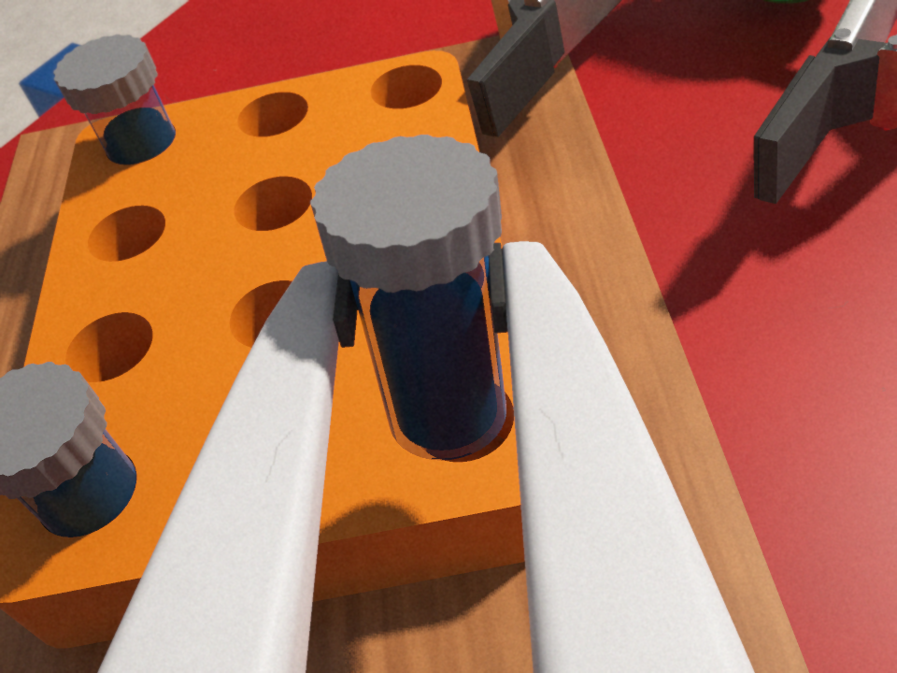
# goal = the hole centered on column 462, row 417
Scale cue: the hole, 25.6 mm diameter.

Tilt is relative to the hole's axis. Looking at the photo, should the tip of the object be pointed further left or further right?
It should be pointed further right.

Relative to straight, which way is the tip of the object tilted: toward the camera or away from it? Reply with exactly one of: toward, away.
toward

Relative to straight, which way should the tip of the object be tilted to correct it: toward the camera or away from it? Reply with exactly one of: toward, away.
away

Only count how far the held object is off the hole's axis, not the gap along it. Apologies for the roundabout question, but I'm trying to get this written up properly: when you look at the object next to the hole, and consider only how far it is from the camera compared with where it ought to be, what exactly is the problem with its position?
It's too close to the camera

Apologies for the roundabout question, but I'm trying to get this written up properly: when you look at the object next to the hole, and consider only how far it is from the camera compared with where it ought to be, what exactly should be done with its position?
Move it farther from the camera

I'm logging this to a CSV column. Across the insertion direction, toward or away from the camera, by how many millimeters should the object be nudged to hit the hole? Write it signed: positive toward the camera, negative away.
-18.7
